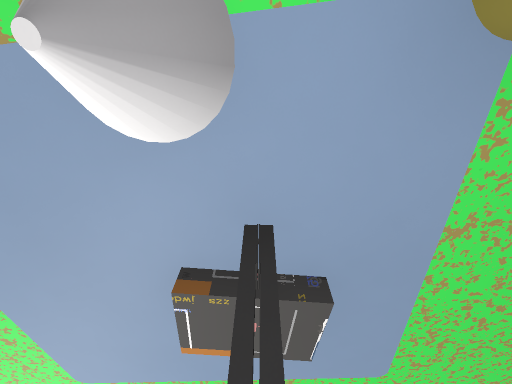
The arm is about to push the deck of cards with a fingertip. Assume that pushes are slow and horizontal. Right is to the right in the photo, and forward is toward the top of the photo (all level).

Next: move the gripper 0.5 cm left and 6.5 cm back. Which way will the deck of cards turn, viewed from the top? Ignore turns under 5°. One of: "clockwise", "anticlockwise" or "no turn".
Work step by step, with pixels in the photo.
The push goes from (258, 236) to (250, 314).
In the photo, it goes mostly down.
The center of mass is at (250, 317). Projected to the push's height, it's at (250, 323).
The push's line passes through the center of mass.
Pushing down, through the center of mass, slides it with almost no turn.
Answer: no turn
